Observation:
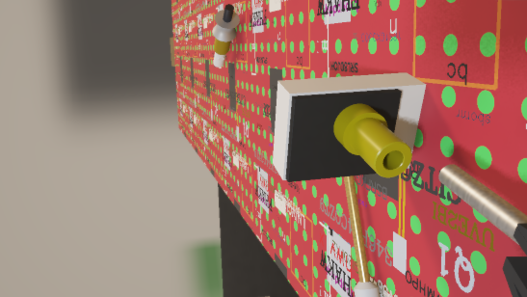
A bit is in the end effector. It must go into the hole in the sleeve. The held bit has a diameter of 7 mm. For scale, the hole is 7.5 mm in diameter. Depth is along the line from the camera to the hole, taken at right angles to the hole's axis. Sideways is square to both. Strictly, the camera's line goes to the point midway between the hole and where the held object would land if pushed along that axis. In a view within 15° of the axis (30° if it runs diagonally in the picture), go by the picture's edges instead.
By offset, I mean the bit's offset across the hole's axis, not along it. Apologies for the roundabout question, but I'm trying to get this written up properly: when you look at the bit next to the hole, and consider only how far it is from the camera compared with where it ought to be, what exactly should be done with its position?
Move it closer to the camera

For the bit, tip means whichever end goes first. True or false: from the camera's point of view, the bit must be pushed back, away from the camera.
False

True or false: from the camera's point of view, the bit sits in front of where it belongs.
False

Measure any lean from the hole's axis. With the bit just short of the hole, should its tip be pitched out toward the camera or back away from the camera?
Out toward the camera

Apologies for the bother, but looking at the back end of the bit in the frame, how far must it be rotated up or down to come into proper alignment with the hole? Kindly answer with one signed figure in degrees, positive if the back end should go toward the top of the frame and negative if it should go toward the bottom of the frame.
-1.6°

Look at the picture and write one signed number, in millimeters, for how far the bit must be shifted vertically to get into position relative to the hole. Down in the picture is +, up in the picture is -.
+8.4 mm
